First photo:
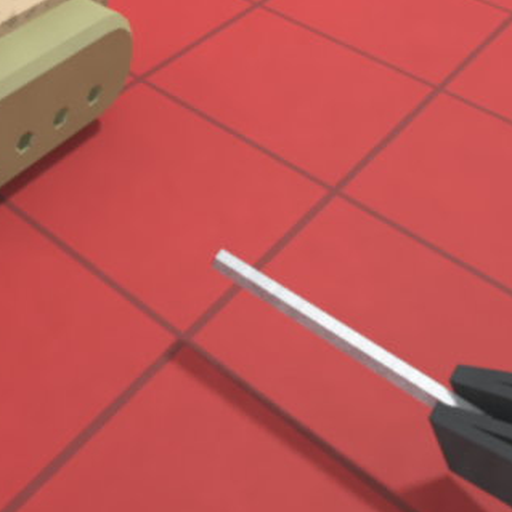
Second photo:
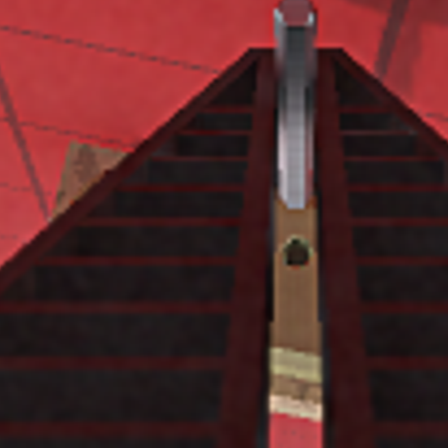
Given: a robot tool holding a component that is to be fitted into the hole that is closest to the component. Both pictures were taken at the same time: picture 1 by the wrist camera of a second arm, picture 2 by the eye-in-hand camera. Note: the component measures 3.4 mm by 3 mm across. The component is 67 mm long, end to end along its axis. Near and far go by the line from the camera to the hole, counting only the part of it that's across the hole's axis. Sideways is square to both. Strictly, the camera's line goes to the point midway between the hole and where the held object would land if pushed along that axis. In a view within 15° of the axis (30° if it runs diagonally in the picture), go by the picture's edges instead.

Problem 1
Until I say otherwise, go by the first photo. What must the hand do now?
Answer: Twist the component 11.3° clockwise, as seen from its back end. Move the component 0.7 mm toward the bottom of the picture and 0.7 mm away from the viewer. Then push it straight in.
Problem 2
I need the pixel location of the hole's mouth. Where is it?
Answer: [25, 142]
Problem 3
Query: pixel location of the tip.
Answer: [217, 258]
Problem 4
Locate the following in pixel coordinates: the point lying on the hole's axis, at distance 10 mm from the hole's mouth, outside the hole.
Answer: [70, 170]
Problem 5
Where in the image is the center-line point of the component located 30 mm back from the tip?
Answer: [420, 386]
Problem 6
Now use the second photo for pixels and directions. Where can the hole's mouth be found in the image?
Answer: [297, 252]
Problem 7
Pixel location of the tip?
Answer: [295, 195]
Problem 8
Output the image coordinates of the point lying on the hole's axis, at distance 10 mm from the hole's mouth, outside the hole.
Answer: [297, 236]
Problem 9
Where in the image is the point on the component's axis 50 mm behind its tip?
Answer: [295, 68]
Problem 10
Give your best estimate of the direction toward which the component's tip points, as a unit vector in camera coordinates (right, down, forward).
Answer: [0.00, 0.30, 0.95]
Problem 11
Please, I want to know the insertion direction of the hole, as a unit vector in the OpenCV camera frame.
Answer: [0.00, 0.30, 0.95]
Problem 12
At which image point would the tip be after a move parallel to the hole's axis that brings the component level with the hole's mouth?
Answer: [295, 259]
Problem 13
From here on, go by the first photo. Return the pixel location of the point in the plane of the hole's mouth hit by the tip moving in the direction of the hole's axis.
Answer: [25, 137]
